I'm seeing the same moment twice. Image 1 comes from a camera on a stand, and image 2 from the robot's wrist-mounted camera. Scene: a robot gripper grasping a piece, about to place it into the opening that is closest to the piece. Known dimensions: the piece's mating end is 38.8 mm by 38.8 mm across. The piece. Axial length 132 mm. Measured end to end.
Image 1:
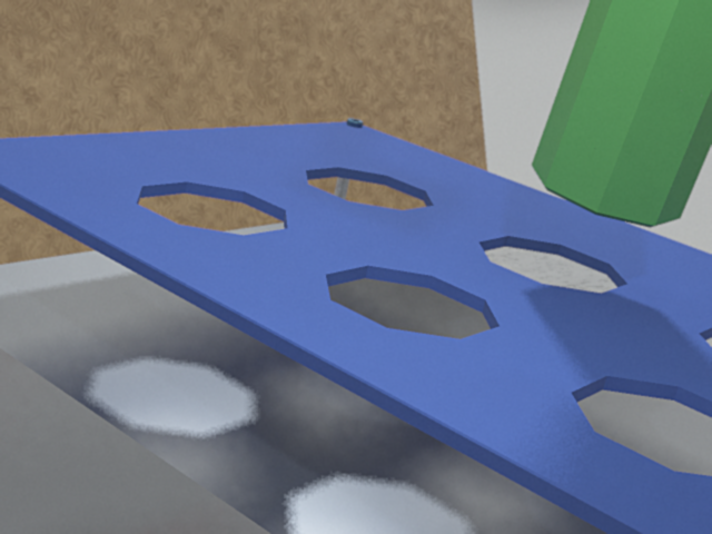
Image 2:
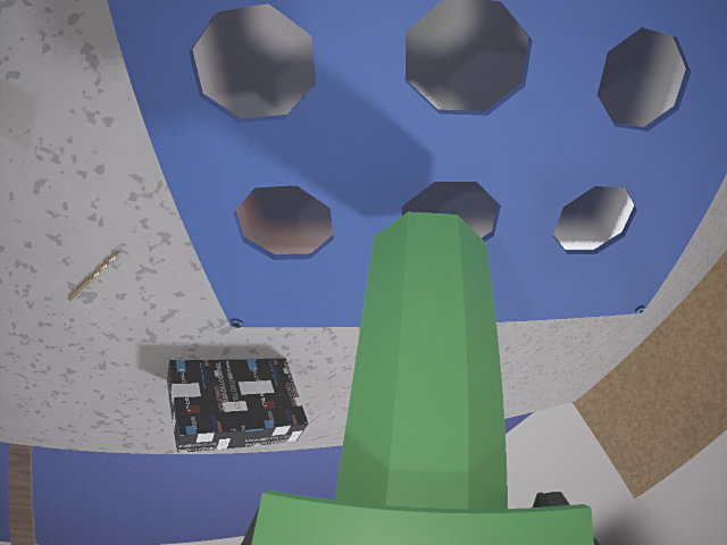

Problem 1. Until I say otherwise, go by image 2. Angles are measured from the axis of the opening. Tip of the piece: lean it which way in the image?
Left
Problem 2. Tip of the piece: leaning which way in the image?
Right
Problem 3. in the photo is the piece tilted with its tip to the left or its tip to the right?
right
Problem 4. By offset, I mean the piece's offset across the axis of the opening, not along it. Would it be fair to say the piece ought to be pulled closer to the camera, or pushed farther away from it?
pushed
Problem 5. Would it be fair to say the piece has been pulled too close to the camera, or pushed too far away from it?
pulled
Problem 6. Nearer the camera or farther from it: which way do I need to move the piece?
Farther from it.
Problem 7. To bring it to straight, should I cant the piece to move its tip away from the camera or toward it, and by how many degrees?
Tip toward the camera, 3°
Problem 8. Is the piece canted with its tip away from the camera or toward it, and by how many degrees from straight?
Tip away from the camera, 3°
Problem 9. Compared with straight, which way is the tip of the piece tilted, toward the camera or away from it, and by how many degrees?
Away from the camera, 3°
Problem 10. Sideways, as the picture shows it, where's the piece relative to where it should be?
Too far left
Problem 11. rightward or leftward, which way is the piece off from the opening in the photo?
leftward
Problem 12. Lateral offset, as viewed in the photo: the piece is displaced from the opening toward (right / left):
Left
